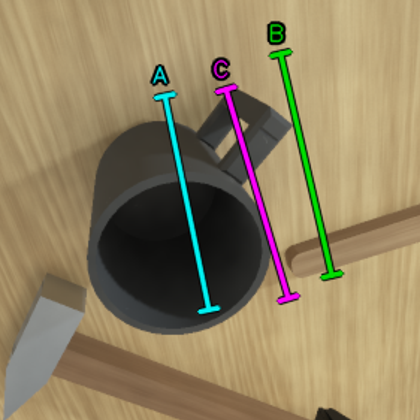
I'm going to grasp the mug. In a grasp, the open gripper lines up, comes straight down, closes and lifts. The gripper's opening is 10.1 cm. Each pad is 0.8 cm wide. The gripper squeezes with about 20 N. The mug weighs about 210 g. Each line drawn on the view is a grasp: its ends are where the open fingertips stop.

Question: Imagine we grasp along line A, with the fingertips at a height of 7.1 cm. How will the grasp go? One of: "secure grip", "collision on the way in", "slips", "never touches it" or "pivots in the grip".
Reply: secure grip
